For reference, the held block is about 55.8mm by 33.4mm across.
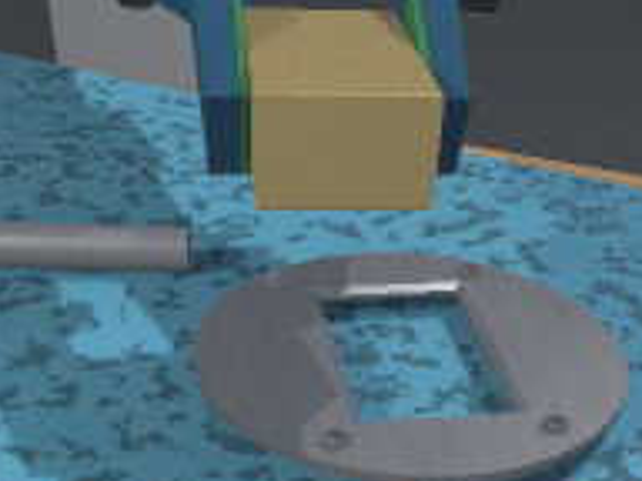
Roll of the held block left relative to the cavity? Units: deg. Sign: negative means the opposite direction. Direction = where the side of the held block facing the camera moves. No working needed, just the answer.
+3
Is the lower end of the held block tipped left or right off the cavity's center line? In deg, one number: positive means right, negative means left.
0
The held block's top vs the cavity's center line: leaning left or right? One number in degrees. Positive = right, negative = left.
0
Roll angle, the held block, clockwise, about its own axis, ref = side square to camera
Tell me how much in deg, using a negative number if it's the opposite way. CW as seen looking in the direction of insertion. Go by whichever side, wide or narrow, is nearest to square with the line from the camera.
-7
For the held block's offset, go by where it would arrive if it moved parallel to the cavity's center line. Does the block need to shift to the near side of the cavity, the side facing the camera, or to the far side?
far
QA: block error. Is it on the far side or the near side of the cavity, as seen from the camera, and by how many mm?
Near side, 4 mm
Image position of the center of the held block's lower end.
(329, 156)
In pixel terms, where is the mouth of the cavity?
(412, 345)
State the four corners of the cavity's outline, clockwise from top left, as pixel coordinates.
(319, 291), (455, 285), (519, 407), (360, 417)
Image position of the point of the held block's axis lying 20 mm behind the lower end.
(332, 51)
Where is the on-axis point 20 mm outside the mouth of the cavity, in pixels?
(419, 265)
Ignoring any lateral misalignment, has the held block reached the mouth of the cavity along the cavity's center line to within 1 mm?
No
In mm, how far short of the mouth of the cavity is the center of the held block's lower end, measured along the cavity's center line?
44 mm
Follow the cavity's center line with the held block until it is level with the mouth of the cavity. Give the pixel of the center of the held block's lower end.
(324, 347)
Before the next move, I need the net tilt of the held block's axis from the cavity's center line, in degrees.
1°
